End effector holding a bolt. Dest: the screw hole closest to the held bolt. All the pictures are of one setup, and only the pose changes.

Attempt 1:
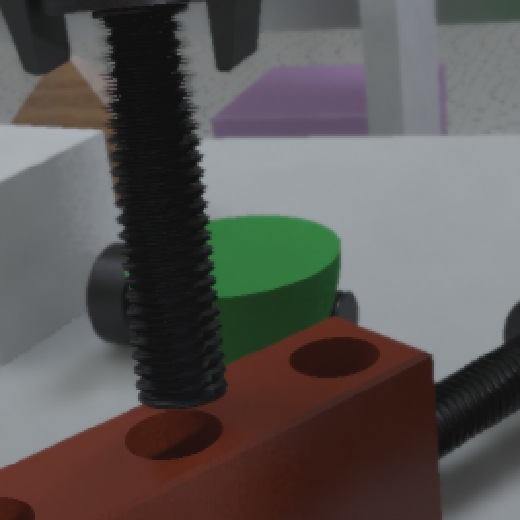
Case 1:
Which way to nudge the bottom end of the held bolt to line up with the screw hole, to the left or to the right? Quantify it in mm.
left, 3 mm
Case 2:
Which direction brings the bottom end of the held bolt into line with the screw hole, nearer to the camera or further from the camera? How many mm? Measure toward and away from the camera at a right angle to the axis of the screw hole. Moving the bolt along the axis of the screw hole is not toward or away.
nearer, 6 mm
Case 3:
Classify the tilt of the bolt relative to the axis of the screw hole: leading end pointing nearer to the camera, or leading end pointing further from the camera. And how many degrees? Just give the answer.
nearer, 10°

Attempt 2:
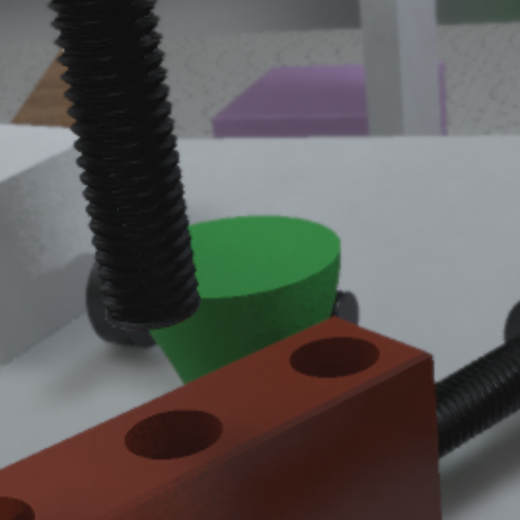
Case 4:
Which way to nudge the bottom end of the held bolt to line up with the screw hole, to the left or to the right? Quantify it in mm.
0 mm
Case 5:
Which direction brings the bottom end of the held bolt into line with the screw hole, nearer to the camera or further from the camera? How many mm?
0 mm
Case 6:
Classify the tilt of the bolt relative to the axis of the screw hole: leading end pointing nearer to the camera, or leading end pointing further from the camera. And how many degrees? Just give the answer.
0°

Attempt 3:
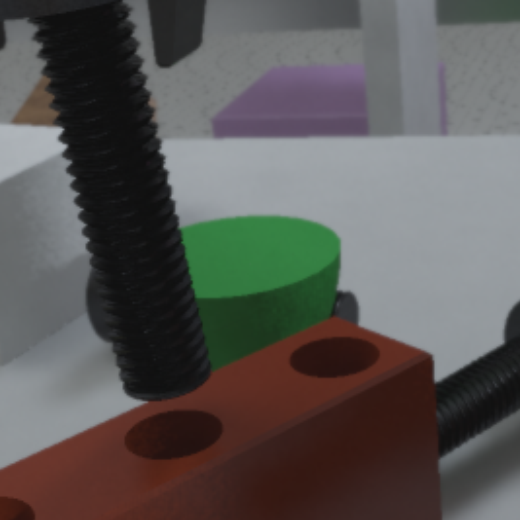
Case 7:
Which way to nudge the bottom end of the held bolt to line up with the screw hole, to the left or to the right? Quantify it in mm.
left, 1 mm
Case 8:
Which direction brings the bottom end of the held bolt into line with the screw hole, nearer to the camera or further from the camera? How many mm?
nearer, 5 mm
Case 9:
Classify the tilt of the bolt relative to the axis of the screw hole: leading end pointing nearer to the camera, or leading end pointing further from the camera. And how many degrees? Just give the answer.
nearer, 2°

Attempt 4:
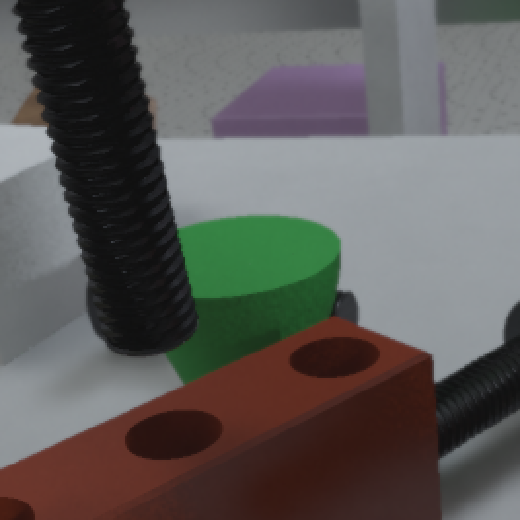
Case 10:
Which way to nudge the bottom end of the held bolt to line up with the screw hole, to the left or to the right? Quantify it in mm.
right, 1 mm
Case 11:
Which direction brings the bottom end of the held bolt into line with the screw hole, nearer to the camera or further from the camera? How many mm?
further, 2 mm
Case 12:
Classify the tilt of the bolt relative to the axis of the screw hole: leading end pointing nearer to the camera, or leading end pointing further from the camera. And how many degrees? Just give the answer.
further, 6°
